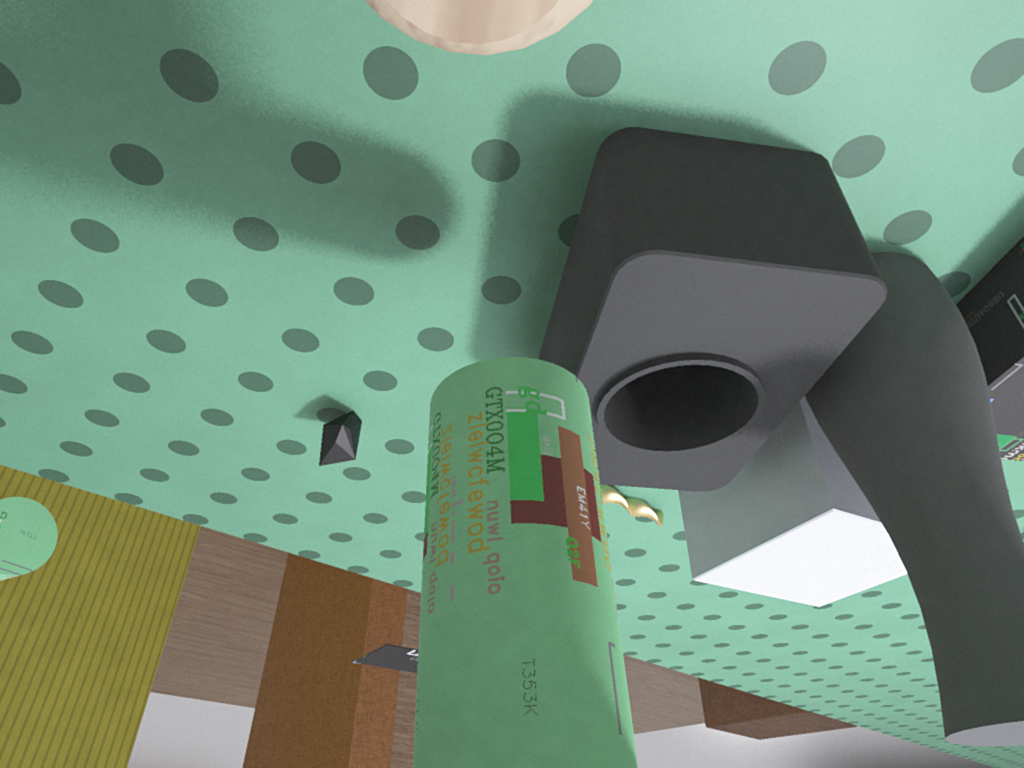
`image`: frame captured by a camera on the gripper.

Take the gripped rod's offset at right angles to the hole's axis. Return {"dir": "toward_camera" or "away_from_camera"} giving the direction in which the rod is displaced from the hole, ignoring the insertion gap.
{"dir": "toward_camera"}
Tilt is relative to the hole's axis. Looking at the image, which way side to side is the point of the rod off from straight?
Left
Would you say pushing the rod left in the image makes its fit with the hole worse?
Yes
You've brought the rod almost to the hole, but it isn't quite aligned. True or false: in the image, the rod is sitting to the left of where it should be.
True
